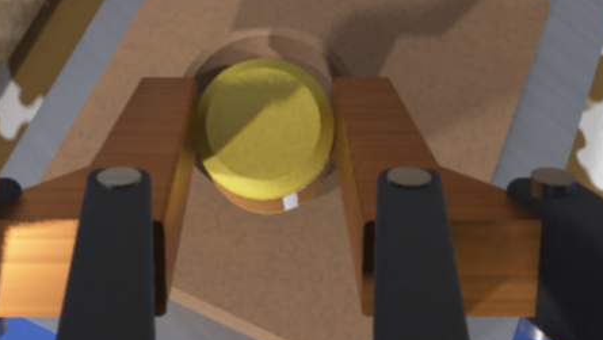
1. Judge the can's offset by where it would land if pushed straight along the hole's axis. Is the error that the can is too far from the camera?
No

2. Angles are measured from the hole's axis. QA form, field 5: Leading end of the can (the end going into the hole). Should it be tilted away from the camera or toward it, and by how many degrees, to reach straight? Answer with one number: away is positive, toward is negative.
-9.2°

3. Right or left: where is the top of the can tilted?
left

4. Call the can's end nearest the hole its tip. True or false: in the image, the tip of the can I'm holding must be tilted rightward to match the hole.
False

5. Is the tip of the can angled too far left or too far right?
Too far right
